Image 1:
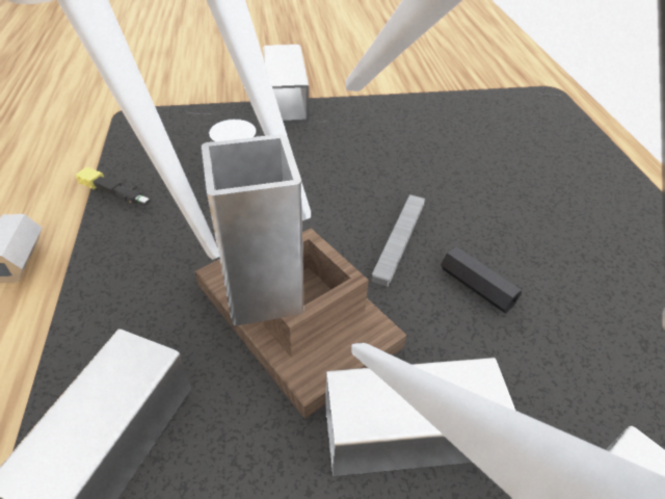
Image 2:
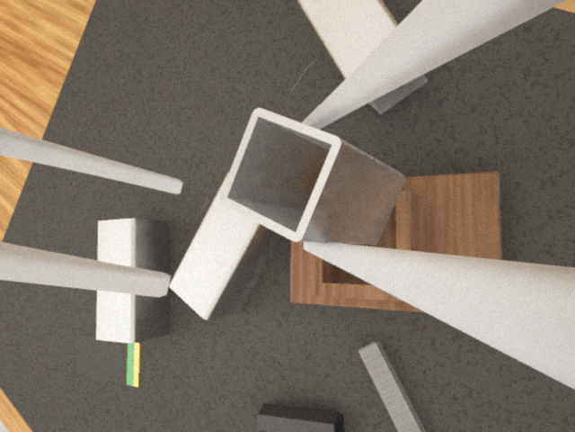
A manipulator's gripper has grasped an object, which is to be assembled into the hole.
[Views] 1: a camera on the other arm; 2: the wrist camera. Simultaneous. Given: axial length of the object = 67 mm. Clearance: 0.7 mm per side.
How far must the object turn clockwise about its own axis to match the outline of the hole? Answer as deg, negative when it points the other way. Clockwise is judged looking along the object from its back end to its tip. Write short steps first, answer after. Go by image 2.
Across its tip, its midline runs from (344, 231) to (373, 162)
Matched to the hole, that would run from (358, 234) to (358, 160)
So it's rolled about 25° clockwise
Answer: -25
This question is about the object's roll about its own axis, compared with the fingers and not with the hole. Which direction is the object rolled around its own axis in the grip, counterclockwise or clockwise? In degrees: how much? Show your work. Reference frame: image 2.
Across its tip, its midline runs from (344, 231) to (373, 162)
Square in the fingers, that would run from (358, 234) to (358, 160)
So it's rolled about 25° clockwise
Answer: Clockwise, 25°
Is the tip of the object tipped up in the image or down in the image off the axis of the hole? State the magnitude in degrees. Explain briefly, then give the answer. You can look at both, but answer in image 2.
Tip at (358, 197)
50 mm back along its center line: (304, 180)
If it were straight, that would be at (304, 180)
The difference has a component of 0.0 px down in the image
At about 3.22 px/mm, that's 0.0 / 3.22 = 0.0 mm
Its back end leans asin(0.0 / 50) = 0° that way
Answer: 0°
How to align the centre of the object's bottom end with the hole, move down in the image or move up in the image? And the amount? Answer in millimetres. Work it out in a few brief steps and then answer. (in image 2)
Tip at (358, 197), hole at (357, 245)
Gap along the axis ≈ 0.1 mm
Pushed straight in, it lands at (358, 197)
Its miss has a component of 47.6 px up in the image
Scale that way ≈ 2.47 px/mm
Offset = 47.6 / 2.47 = 19.3 mm
Answer: Down, 19.3 mm
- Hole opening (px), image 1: (301, 273)
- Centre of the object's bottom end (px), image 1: (263, 292)
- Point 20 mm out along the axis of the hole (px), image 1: (300, 240)
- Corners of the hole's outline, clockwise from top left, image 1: (252, 268), (308, 239), (350, 278), (293, 312)
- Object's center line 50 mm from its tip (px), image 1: (253, 202)
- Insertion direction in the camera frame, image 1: [-0.02, 0.71, 0.71]
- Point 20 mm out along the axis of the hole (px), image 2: (338, 244)
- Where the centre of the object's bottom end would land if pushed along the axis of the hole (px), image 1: (263, 292)
